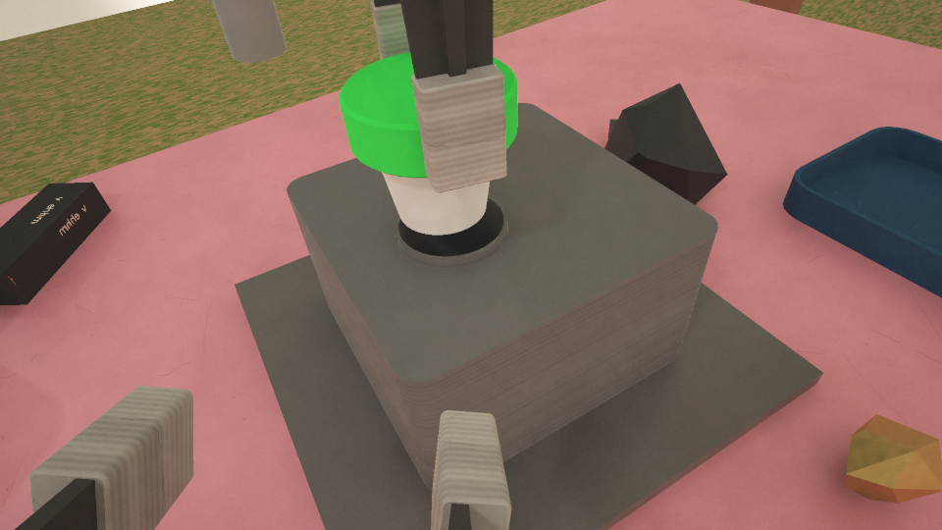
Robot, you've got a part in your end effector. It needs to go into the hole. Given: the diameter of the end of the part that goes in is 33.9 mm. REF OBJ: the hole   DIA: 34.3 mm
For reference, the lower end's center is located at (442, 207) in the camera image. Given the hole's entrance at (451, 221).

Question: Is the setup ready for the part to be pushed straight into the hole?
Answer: No. Move the part 2 mm to the right. Then slide it straight in.
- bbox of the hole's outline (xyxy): [398, 190, 503, 256]
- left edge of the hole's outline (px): (398, 227)
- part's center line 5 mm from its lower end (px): (441, 194)
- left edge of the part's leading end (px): (399, 212)
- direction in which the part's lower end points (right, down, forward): [0.06, 0.73, 0.68]
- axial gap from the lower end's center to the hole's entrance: 6 mm
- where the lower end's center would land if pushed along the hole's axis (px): (444, 221)
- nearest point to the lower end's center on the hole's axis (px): (449, 206)
